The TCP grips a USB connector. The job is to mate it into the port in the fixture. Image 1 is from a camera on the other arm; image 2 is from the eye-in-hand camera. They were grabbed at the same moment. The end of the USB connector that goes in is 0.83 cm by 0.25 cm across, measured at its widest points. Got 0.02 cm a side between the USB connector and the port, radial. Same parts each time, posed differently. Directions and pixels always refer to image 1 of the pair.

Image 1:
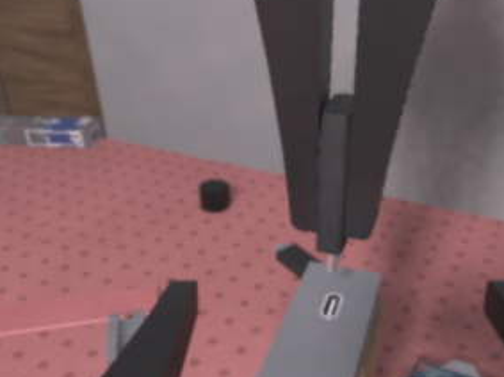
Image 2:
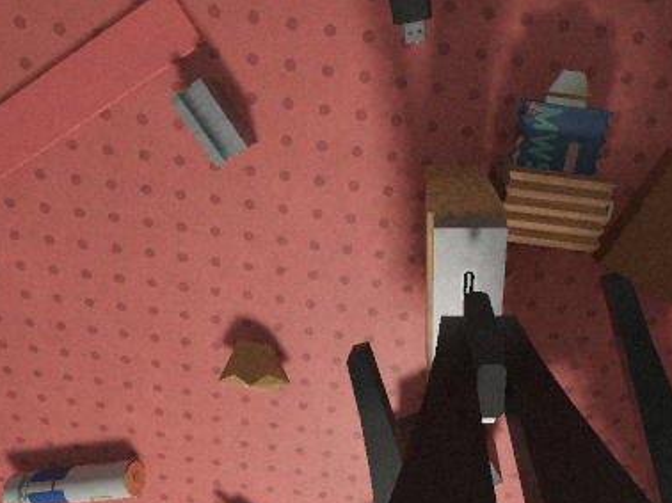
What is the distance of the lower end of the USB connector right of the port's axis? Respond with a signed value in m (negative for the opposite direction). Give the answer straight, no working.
0.0000
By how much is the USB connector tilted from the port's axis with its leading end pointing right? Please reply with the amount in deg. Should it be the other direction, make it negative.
0
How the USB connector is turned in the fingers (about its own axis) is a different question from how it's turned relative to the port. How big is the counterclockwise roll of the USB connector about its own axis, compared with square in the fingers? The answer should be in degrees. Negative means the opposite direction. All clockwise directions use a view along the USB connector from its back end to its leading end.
0

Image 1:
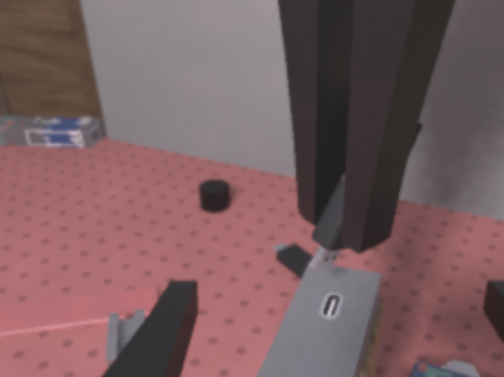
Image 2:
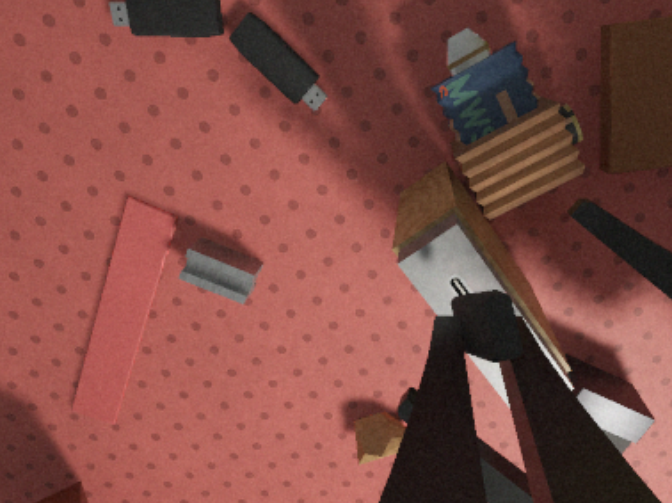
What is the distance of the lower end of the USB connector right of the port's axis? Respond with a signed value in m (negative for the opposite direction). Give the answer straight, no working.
-0.0032
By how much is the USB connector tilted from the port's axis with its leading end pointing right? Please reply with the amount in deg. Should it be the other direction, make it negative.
-25
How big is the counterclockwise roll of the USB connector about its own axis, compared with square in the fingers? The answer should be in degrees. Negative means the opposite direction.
12

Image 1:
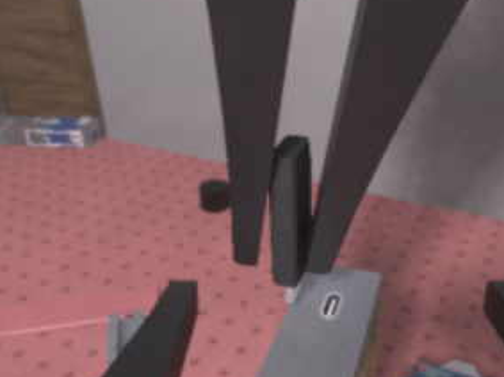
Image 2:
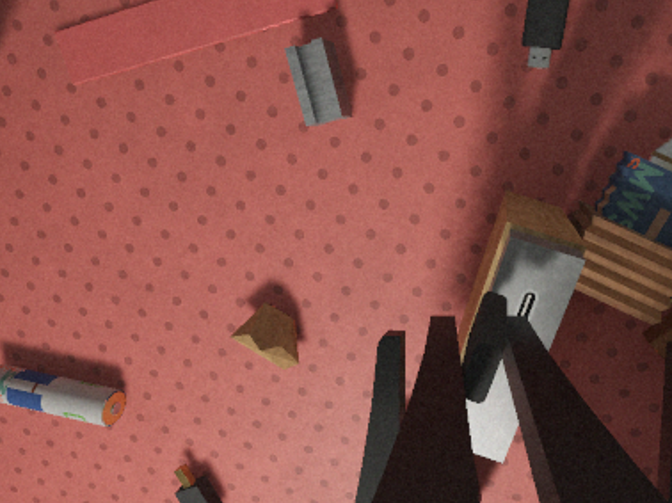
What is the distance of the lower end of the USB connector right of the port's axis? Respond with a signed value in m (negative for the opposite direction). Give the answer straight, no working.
-0.0097
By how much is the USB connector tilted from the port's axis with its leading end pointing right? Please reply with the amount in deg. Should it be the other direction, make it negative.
1
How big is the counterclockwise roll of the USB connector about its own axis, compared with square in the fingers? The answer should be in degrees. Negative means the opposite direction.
-17

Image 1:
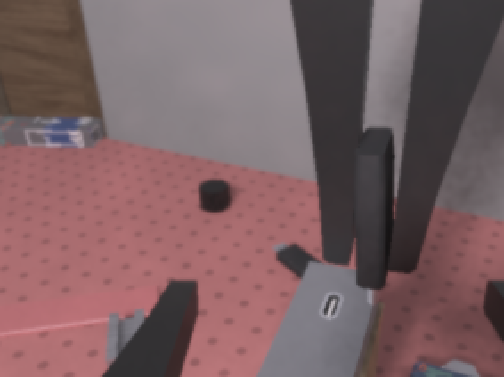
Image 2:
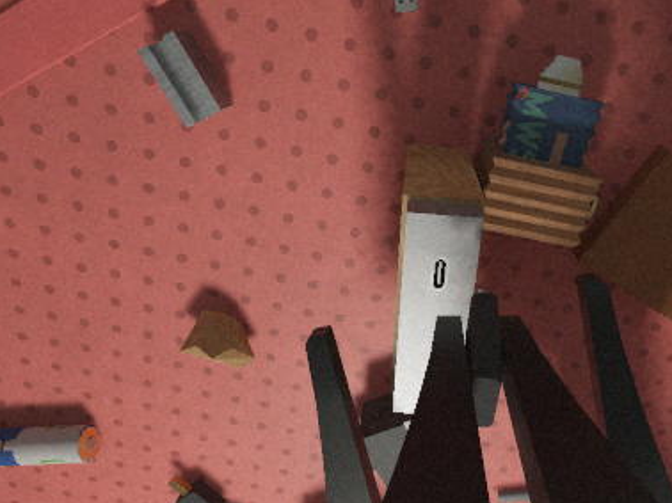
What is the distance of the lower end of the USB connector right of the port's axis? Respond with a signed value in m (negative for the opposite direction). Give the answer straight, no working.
0.0103
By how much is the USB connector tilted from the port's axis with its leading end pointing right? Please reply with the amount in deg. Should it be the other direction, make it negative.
5
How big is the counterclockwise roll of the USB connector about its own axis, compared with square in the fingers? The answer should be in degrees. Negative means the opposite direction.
-5

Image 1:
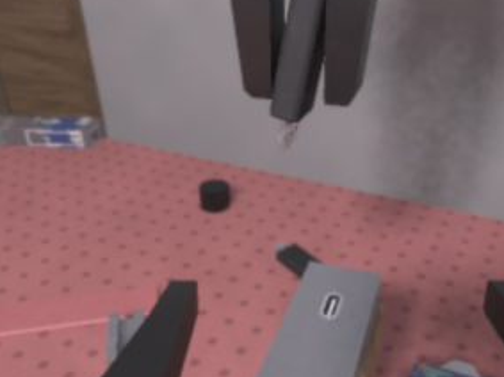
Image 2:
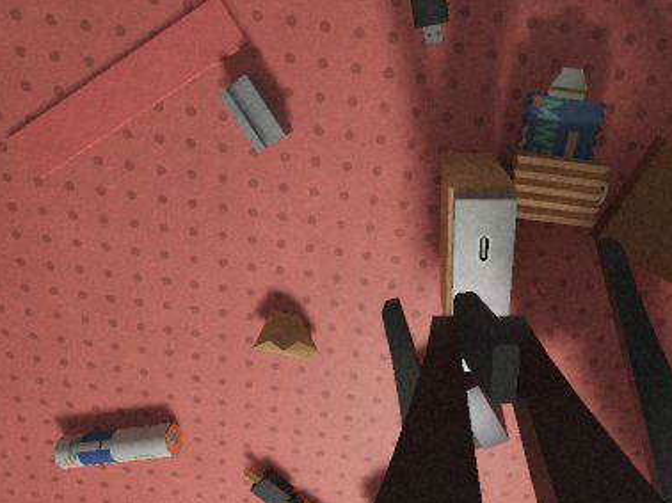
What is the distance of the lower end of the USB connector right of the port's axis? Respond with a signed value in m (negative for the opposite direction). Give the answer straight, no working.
-0.0114
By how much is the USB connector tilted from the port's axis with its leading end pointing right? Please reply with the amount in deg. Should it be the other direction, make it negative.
-11
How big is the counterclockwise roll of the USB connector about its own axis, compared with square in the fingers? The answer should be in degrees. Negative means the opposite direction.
1
